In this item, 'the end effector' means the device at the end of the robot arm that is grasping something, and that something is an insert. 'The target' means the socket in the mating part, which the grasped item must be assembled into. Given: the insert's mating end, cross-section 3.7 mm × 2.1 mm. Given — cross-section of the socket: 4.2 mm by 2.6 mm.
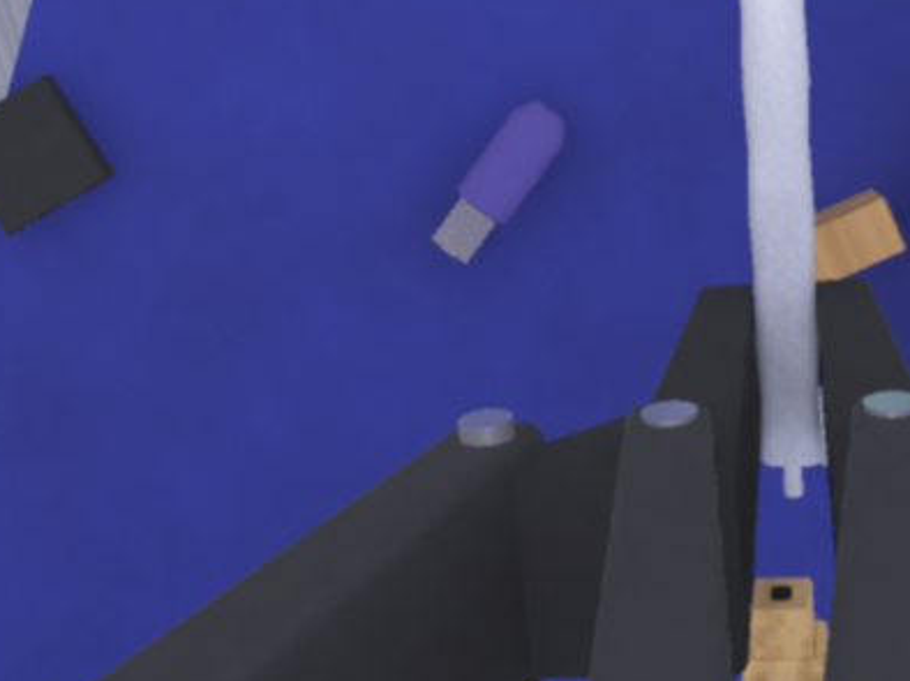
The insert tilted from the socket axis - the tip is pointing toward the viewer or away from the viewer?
Away

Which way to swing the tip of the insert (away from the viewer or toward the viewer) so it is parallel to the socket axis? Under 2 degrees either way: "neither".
Toward

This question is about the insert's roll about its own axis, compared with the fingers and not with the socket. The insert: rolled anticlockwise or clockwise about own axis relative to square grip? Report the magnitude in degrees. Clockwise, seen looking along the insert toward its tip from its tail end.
Hard to tell from this view: probably between 25 degrees clockwise and 11 degrees anticlockwise. A closer look or another angle would help.

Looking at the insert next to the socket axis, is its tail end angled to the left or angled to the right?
Right

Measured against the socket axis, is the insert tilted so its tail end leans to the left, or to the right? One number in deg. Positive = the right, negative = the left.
2

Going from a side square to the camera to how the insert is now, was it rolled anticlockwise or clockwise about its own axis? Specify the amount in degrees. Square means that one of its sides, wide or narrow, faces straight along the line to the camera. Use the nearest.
Can't tell exactly from this view: somewhere between 12 degrees clockwise and 23 degrees anticlockwise. A closer look or another angle would help.

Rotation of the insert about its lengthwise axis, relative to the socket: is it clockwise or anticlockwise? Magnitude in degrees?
Unclear from this view: somewhere between 17 degrees clockwise and 18 degrees anticlockwise. A closer look or another angle would help.

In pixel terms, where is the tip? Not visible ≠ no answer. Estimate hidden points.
[793, 490]

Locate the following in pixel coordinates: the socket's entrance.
[781, 593]

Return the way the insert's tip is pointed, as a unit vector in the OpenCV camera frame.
[0.07, 0.97, 0.24]

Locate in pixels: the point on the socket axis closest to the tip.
[772, 490]

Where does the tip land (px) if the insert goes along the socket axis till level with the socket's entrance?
[801, 594]

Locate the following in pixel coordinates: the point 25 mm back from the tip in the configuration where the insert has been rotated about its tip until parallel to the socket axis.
[777, 292]
